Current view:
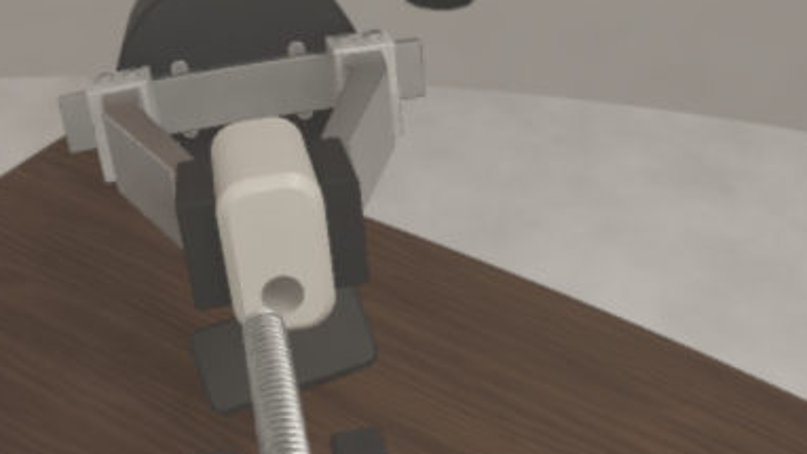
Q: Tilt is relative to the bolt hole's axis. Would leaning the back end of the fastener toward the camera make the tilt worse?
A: No

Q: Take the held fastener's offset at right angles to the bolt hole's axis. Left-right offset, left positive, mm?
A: 5 mm

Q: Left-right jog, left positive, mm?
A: -5 mm

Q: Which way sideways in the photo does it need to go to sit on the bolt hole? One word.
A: right
